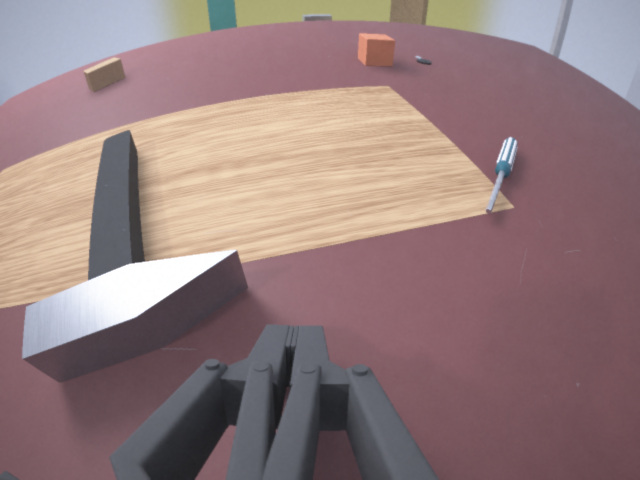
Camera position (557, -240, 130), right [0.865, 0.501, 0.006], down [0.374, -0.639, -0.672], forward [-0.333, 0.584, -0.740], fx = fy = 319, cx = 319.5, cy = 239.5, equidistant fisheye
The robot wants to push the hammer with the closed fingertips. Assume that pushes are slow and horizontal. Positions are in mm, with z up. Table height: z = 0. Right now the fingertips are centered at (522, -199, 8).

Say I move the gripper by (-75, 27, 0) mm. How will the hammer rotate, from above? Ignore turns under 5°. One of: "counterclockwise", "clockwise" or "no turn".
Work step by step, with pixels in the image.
The push goes from (294, 345) to (207, 236).
In the image, it goes mostly up.
The center of mass is at (111, 304). Projected to the push's height, it's at (117, 311).
The push's line passes right of the center of mass.
Pushing up, right of the center of mass, turns it counterclockwise.
Answer: counterclockwise

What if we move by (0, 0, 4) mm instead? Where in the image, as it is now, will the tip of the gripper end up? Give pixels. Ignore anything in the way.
(294, 341)

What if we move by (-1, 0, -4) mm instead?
(293, 348)
